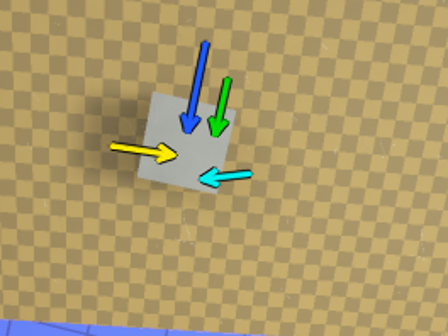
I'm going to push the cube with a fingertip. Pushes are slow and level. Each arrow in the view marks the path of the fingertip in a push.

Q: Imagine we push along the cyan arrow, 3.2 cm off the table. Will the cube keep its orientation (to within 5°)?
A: No
